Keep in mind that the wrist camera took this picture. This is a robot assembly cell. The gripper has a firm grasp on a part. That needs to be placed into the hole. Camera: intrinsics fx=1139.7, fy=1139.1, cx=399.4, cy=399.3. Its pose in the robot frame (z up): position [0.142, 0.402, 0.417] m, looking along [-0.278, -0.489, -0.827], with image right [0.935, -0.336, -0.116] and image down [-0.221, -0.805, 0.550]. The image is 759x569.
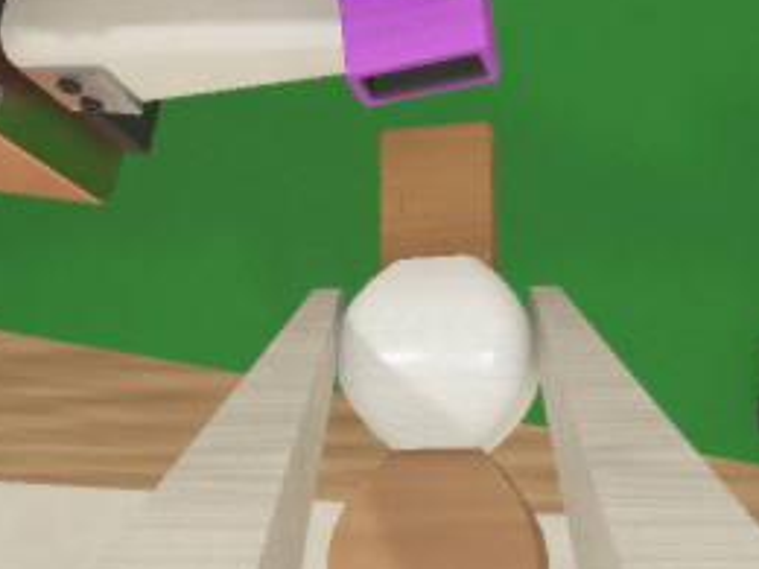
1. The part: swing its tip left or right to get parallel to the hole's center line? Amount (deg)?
5.5° left

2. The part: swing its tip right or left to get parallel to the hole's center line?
Left
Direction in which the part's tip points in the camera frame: [0.00, -0.99, 0.17]
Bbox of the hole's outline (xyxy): [363, 55, 484, 98]

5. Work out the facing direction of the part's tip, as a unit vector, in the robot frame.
[0.17, 0.71, -0.68]
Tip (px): (438, 133)

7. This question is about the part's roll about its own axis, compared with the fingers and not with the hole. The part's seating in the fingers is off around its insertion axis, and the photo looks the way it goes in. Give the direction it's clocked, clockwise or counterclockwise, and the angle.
counterclockwise, 10.4°

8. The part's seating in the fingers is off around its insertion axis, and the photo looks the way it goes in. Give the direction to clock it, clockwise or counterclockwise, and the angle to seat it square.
clockwise, 10.4°

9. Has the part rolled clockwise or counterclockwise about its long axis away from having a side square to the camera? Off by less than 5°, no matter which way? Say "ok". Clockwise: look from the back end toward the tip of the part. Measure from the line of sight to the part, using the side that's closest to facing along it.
Counterclockwise
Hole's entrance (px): (424, 77)
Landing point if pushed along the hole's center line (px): (433, 92)

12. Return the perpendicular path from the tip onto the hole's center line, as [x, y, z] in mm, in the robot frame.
[0.1, 3.6, 3.9]

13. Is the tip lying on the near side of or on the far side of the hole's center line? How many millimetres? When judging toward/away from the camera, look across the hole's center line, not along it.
5.2 mm to the far side

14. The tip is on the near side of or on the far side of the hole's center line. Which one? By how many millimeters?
5.2 mm to the far side
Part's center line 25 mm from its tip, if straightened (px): (455, 290)
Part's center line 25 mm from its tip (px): (439, 292)

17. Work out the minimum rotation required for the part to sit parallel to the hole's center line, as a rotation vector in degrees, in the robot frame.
[1, 4, 4]
